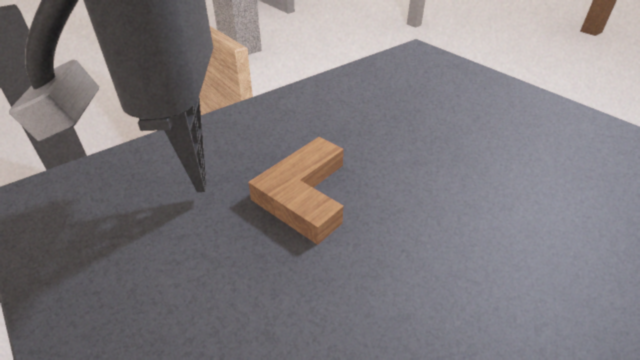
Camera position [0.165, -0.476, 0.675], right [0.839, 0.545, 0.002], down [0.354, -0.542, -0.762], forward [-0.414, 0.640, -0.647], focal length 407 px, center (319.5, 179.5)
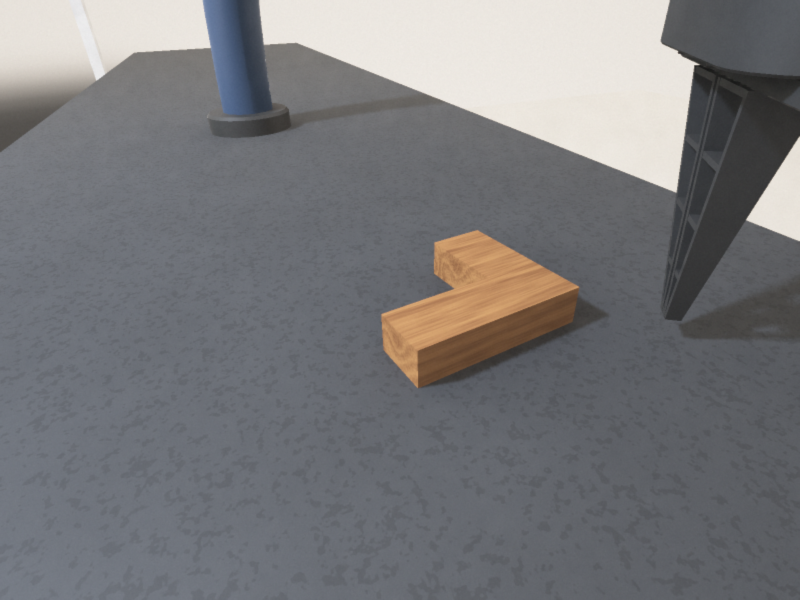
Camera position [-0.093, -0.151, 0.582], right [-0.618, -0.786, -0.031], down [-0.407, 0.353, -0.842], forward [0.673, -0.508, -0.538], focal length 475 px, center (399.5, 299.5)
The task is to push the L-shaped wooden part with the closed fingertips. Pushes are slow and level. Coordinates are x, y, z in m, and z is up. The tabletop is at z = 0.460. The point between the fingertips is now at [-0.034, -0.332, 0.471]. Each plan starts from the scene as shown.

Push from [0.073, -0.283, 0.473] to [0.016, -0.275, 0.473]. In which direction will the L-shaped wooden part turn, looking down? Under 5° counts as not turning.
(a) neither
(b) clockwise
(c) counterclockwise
c

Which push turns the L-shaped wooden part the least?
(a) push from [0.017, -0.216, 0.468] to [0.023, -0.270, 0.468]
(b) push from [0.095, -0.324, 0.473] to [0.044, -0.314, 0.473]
(a)

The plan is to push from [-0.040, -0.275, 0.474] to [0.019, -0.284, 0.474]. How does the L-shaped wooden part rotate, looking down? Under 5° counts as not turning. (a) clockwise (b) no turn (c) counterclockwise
b

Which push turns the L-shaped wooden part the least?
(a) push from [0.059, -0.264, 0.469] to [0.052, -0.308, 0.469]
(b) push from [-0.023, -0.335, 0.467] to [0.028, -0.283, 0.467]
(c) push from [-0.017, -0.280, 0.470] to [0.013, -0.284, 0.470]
(c)

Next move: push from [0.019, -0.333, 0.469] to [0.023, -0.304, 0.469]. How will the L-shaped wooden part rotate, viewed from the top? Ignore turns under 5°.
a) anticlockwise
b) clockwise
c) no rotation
c

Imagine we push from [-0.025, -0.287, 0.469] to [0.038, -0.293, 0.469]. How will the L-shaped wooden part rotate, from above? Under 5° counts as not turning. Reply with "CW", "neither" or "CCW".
CCW

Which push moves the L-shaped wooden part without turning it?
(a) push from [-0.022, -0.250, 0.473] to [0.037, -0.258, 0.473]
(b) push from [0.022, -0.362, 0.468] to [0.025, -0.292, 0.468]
(b)
